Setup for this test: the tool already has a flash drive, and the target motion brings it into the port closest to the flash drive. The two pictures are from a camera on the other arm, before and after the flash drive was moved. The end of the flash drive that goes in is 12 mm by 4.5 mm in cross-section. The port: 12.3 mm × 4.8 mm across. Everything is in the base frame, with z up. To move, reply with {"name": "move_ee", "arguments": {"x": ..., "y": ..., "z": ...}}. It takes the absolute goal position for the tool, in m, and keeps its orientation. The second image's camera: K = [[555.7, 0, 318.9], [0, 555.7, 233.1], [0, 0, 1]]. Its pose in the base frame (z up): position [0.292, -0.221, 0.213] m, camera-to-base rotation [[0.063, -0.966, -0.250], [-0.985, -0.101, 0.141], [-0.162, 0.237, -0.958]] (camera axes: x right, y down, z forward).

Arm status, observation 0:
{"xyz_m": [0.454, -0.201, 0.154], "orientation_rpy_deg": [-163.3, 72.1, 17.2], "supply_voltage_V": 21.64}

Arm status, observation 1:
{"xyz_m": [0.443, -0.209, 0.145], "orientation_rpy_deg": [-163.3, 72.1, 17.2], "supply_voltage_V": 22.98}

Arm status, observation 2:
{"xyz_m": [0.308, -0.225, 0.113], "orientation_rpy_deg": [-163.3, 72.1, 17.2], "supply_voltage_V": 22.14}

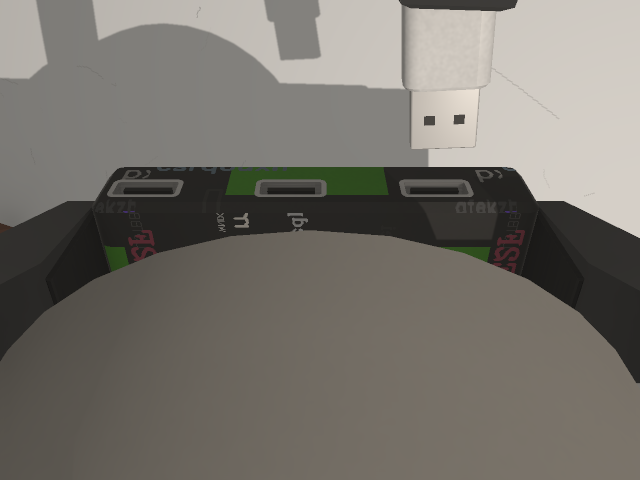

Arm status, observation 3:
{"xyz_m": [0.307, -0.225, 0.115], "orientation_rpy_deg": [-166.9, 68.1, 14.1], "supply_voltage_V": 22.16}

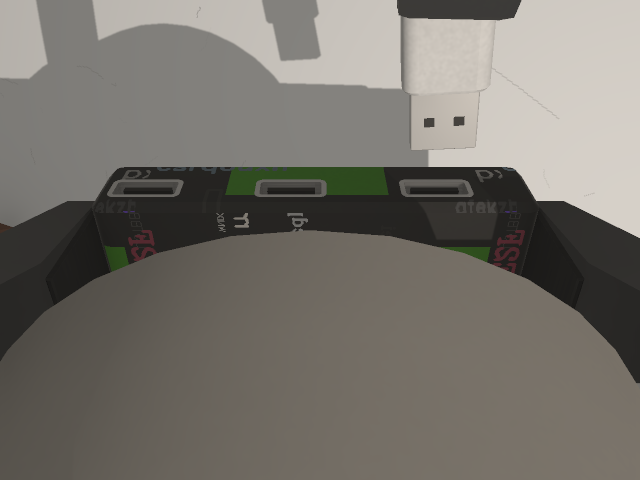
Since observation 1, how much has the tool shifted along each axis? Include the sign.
[-0.136, -0.016, -0.030]
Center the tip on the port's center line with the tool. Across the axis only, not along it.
{"name": "move_ee", "arguments": {"x": 0.307, "y": -0.225, "z": 0.115}}
